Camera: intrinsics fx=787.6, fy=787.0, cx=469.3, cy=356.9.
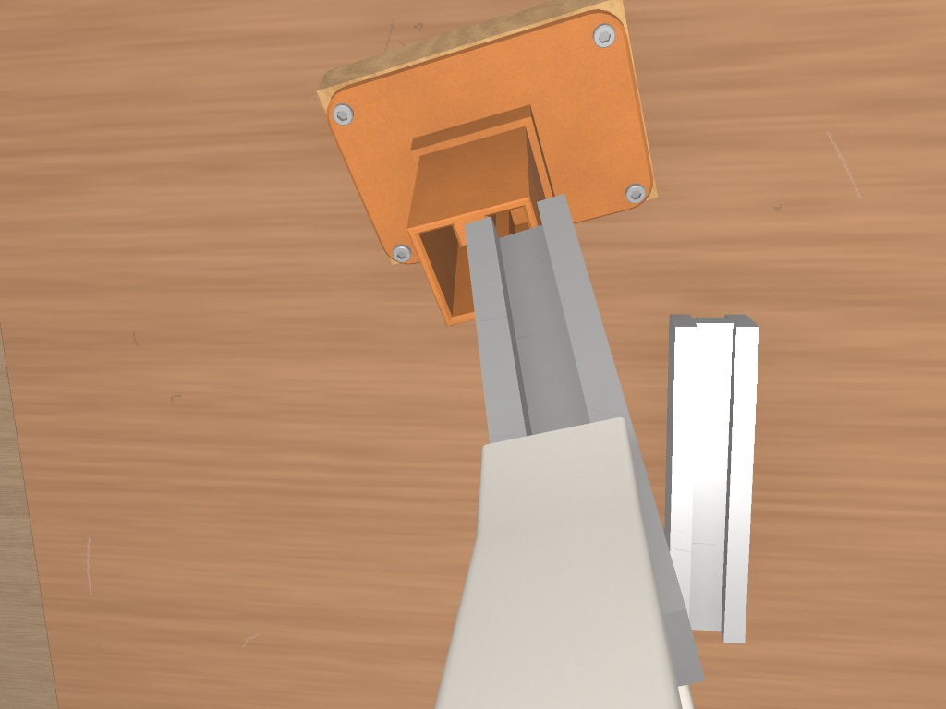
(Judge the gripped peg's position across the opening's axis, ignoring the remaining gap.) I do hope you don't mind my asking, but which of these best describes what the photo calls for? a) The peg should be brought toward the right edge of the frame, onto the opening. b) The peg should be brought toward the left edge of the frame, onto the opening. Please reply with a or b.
b
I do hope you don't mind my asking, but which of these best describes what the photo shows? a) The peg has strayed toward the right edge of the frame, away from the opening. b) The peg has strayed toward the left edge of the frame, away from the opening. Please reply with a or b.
a
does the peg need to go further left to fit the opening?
yes
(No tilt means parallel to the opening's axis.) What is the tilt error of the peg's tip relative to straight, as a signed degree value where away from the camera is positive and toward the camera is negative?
-5°
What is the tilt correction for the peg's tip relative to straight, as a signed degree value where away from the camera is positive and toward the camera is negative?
+5°
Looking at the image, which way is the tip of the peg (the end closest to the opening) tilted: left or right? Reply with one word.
left
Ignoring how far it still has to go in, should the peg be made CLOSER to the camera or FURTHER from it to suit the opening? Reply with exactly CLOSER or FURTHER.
FURTHER
